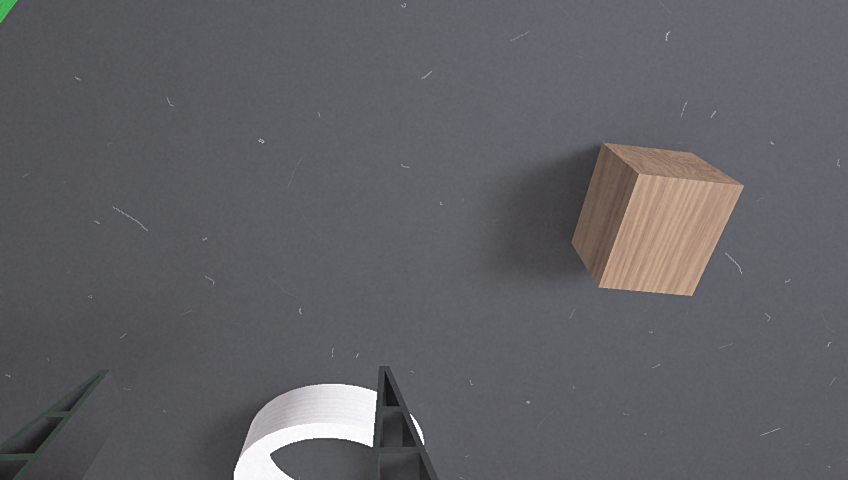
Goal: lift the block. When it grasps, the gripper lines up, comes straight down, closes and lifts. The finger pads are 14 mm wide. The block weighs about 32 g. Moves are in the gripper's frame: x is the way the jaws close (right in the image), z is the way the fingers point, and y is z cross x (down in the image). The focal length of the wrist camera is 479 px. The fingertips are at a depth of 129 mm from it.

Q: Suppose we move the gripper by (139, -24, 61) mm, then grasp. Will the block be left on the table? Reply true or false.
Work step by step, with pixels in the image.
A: Open fingertips: (577, 208) and (766, 208)
Their height above the table: 20 mm
Way in: clear.
The fingers overlap it by 13 mm from their tips.
Width at the pads: 37 mm
Once gripped, the pads press on it about 5° from head-on.
Weight: about 32 g
Center of mass: (646, 218), 5 mm horizontally from the middle of where it's gripped
The pads can hold that.
Answer: false

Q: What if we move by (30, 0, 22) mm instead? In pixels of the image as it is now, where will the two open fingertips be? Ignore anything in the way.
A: (253, 334) and (478, 332)

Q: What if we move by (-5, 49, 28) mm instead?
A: (185, 428) and (375, 425)
